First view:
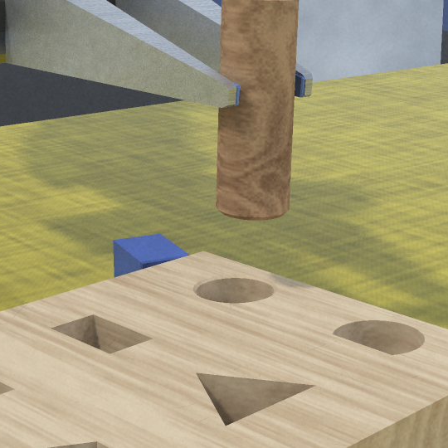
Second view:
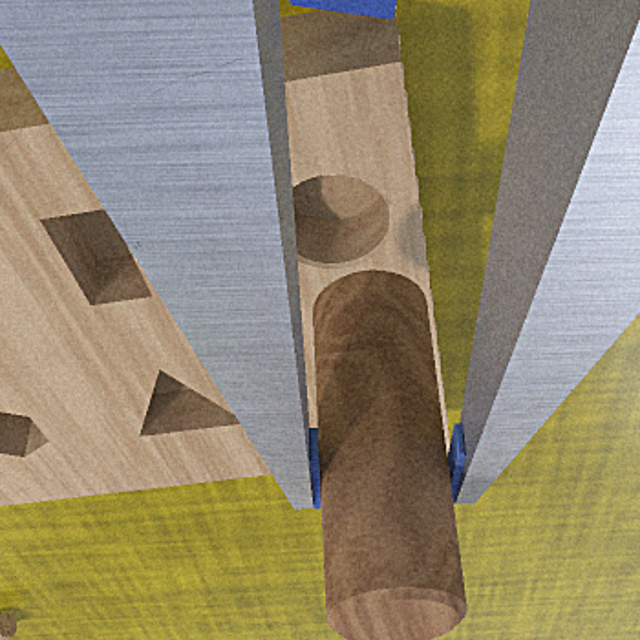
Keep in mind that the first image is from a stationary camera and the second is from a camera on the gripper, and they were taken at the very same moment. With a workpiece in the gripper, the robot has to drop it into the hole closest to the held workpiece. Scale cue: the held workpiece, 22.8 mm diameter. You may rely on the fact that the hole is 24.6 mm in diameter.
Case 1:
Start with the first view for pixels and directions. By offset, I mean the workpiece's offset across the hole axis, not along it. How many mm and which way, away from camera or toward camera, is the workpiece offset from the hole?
4 mm away from the camera.
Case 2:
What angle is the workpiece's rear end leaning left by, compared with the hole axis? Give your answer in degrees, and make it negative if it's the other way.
-2
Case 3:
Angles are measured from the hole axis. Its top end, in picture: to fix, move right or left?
left
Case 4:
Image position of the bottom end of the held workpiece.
[252, 211]
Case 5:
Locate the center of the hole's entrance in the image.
[235, 288]
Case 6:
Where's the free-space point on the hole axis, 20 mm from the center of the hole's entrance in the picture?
[235, 227]
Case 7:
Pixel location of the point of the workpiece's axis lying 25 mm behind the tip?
[255, 132]
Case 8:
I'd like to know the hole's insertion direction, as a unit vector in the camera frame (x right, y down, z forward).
[-0.02, 0.96, 0.29]
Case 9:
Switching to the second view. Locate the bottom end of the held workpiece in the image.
[369, 305]
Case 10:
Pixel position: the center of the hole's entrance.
[332, 224]
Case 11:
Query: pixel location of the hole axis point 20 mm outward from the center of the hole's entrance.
[334, 293]
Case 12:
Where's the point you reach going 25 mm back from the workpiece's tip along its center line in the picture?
[378, 408]
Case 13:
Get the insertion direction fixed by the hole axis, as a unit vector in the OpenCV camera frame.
[-0.03, -0.85, 0.53]
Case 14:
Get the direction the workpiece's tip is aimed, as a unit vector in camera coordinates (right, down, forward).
[-0.05, -0.86, 0.51]
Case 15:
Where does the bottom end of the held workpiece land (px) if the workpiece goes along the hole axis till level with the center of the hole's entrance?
[364, 222]
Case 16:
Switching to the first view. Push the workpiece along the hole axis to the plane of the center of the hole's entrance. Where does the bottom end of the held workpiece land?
[252, 283]
